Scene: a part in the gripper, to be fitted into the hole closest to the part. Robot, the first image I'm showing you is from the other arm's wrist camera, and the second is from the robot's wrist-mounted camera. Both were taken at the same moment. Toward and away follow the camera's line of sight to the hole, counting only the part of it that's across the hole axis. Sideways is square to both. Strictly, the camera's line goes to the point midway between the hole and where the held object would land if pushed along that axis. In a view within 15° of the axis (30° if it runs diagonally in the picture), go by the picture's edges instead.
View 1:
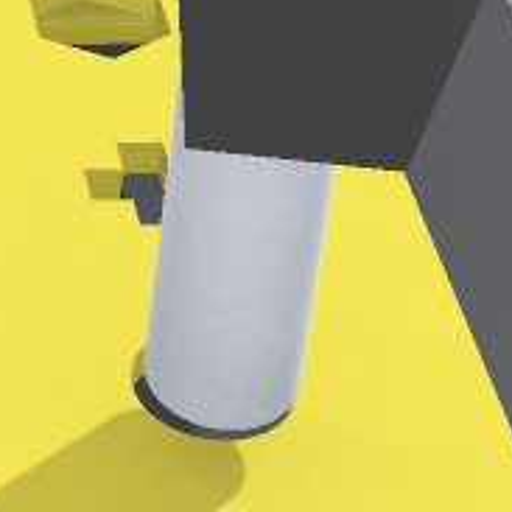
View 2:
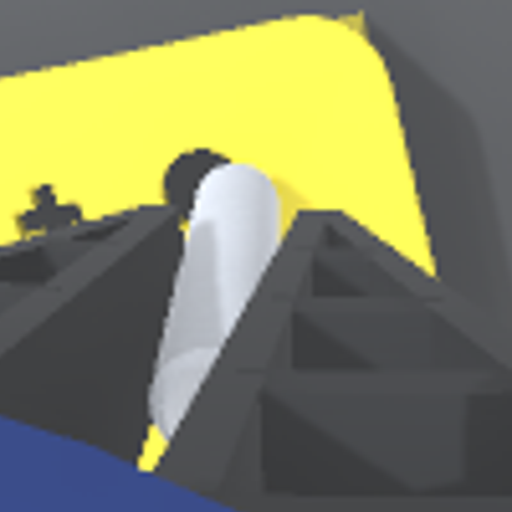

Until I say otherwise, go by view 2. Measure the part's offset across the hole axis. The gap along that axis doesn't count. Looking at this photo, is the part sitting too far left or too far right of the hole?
It's sitting too far right.
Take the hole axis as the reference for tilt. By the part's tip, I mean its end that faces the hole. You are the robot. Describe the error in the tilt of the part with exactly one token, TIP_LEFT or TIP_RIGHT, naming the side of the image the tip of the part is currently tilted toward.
TIP_LEFT
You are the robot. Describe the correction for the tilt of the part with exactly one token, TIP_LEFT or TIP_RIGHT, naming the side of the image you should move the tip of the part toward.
TIP_RIGHT
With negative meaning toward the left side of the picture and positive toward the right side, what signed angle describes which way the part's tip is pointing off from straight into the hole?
-4°
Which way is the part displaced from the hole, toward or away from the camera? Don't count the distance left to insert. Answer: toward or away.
toward
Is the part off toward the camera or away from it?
toward
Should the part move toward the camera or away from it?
away
